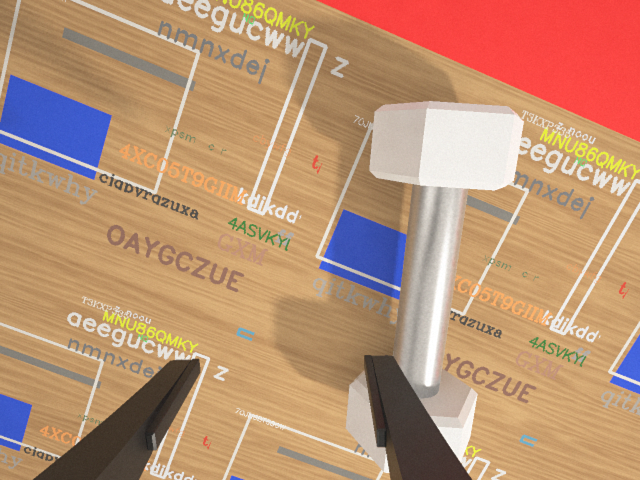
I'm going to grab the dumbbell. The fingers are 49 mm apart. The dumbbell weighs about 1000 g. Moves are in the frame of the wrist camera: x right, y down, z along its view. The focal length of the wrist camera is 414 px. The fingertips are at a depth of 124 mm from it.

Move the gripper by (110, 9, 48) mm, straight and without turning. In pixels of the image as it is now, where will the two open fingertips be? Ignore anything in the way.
(498, 351) and (618, 348)

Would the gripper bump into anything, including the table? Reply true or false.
false
